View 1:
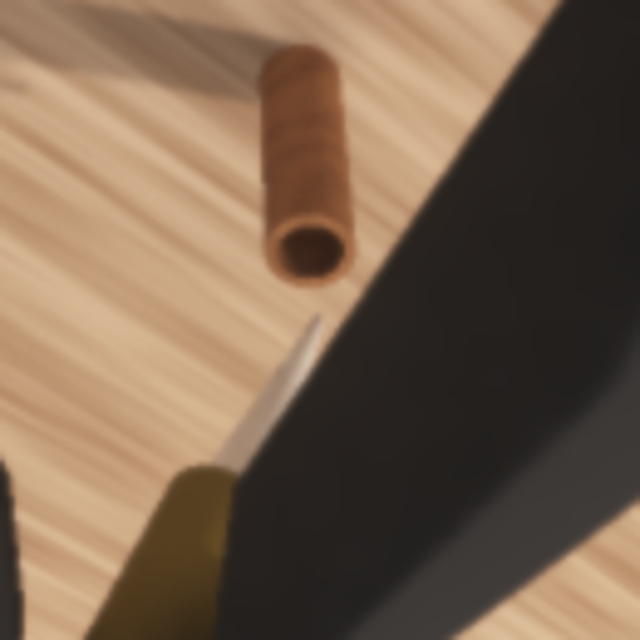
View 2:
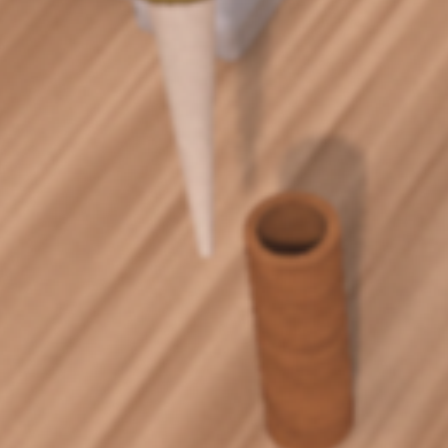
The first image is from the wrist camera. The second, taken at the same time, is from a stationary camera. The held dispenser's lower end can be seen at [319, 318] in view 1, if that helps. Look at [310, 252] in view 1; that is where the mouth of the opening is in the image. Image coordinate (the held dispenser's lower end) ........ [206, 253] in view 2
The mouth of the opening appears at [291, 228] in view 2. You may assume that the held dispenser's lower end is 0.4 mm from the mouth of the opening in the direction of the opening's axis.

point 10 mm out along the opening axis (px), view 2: [285, 169]
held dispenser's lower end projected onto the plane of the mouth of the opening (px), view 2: [206, 256]
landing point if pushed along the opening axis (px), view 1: [319, 316]

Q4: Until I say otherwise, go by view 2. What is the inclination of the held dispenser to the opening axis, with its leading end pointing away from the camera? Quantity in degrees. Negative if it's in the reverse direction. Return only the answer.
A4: -19.7

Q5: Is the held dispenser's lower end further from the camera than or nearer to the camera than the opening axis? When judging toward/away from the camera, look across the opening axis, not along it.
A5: nearer
